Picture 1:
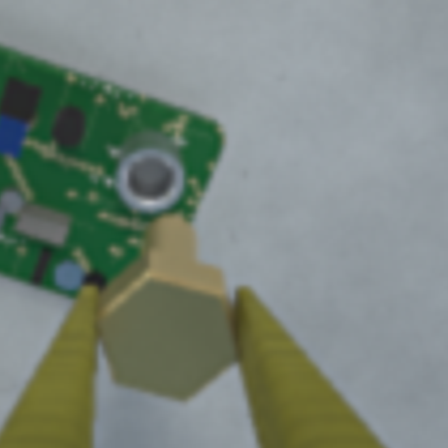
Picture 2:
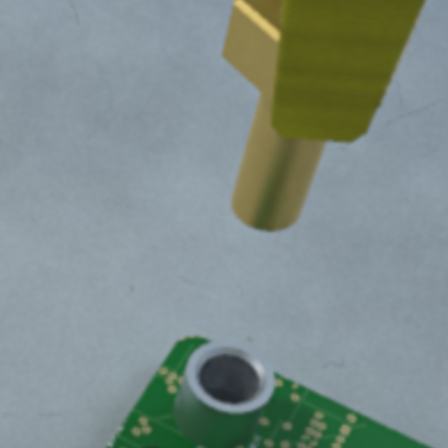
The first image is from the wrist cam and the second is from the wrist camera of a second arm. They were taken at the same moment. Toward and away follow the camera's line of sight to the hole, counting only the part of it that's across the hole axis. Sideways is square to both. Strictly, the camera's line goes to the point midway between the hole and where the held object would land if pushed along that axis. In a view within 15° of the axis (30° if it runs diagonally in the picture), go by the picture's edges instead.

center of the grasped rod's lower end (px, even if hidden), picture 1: (170, 238)
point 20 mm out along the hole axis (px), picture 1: (151, 225)
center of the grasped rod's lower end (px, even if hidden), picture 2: (264, 210)
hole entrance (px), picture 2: (230, 375)
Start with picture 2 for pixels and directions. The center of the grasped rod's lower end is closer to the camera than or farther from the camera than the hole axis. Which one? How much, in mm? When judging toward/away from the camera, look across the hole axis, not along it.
farther, 2 mm
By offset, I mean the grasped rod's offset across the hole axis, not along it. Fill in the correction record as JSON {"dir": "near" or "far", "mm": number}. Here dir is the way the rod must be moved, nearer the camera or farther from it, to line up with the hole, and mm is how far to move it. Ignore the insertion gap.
{"dir": "near", "mm": 2}
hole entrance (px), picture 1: (150, 180)
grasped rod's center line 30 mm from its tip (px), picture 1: (167, 333)
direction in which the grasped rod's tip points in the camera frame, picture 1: [0.06, -0.31, 0.95]
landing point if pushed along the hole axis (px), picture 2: (212, 356)
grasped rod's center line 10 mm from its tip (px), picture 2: (282, 152)
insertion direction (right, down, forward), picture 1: [0.02, -0.34, 0.94]
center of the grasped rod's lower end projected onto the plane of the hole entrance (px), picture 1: (165, 166)
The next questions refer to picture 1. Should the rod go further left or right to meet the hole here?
left
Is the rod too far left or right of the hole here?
right
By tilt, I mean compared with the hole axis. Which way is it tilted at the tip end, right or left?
right
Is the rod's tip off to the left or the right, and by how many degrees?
The right, 2°
